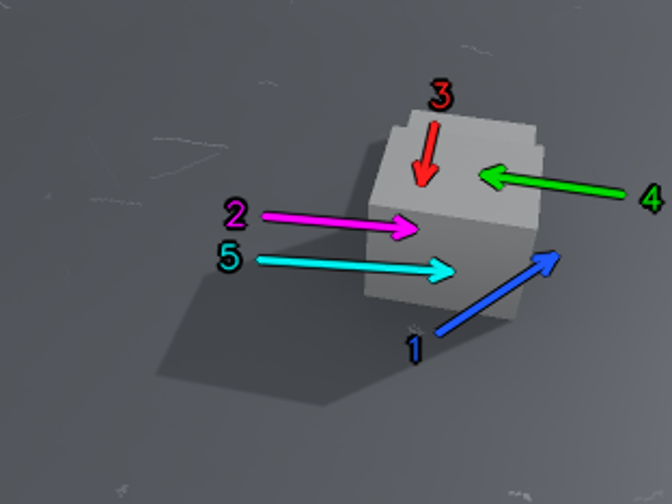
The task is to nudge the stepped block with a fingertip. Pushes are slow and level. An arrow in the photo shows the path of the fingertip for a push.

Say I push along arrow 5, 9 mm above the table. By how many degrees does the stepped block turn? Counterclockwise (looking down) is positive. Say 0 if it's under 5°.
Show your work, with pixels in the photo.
The push goes from (259, 259) to (449, 271).
In the photo, it goes mostly right.
The center of mass is at (456, 205). Projected to the push's height, it's at (454, 218).
The push's line passes below the center of mass.
Pushing right, below the center of mass, turns it counterclockwise.
Answer: 29
